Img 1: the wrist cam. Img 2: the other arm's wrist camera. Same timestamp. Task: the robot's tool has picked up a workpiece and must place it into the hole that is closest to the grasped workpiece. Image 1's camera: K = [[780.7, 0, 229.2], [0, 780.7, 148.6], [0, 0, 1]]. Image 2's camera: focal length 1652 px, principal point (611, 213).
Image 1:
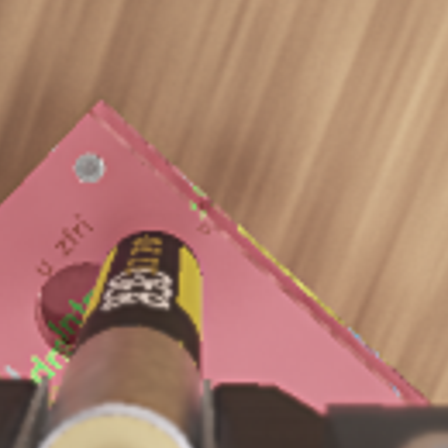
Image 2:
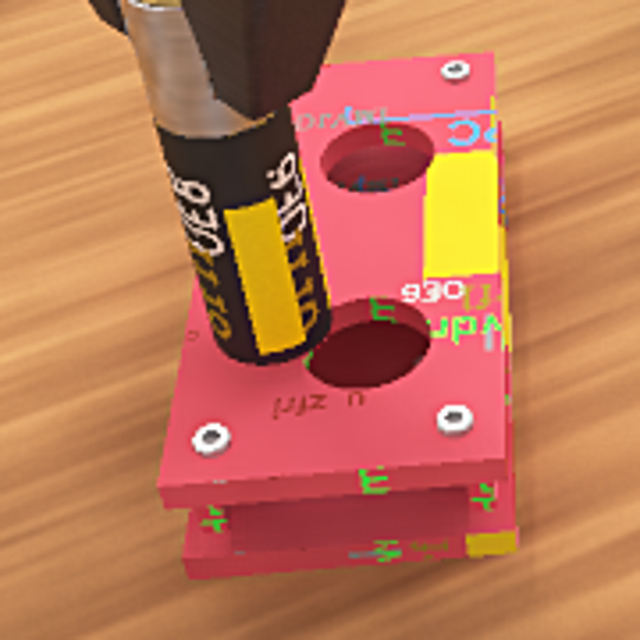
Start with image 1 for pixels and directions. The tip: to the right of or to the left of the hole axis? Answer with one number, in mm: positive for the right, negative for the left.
+7.7
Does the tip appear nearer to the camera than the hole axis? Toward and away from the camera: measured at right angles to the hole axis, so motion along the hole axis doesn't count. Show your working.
Image 1: tip at (151, 276), hole at (88, 313)
Image 2: tip at (274, 324), hole at (366, 342)
Let g be the gap along the axis, d the offset away from image 1's camera, and s the offset to the right in image 1
s ≈ 7.7 mm
In image 1 it looks -7.5 mm out along the axis: 0.4 g + 0.91 d - 0.07 s = -7.5
In image 2 it looks 4.2 mm out along the axis: 0.72 g + 0.22 d + 0.65 s = 4.2
Solving: g = 1.4 mm, d = -8.3 mm
So: Yes
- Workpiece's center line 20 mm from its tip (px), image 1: (141, 334)
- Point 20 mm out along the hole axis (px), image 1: (66, 377)
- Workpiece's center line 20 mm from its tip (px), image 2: (243, 197)
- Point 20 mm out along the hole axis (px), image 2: (341, 214)
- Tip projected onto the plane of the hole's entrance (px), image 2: (276, 333)
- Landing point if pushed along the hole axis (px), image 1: (152, 273)
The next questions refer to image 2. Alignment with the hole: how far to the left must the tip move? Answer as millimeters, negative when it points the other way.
-10.1
